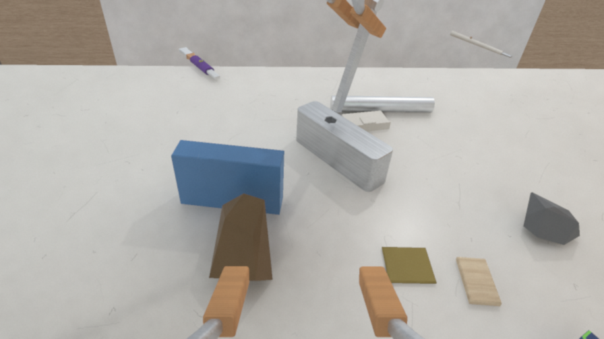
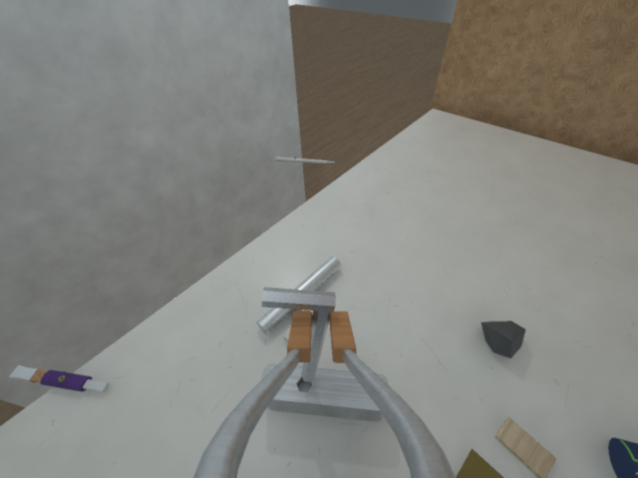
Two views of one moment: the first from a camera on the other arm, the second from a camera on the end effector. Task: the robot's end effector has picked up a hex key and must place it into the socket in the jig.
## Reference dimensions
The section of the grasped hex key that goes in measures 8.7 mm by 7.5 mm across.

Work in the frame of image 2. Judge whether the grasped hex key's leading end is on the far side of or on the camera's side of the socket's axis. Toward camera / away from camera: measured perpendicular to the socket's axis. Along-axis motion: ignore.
far side
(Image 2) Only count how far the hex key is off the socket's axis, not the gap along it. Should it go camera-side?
Yes.
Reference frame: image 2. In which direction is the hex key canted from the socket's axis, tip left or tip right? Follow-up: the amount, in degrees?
10° left
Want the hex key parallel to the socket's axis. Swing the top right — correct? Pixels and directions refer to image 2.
no
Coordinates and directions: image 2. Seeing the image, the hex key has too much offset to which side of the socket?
The right
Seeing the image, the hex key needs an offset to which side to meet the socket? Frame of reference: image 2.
The left
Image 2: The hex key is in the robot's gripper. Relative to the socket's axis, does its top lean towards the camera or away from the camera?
away
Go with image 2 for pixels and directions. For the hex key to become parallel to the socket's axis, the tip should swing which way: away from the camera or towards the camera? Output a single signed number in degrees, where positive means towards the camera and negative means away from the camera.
-3
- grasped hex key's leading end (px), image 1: (336, 109)
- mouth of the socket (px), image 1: (330, 119)
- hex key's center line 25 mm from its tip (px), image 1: (347, 79)
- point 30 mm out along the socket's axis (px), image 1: (334, 83)
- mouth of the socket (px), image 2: (304, 384)
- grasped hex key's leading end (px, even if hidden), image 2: (308, 375)
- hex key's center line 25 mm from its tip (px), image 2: (312, 356)
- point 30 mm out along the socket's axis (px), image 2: (300, 367)
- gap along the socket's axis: 9 mm
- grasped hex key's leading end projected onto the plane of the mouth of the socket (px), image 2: (308, 380)
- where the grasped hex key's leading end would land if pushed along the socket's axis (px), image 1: (335, 120)
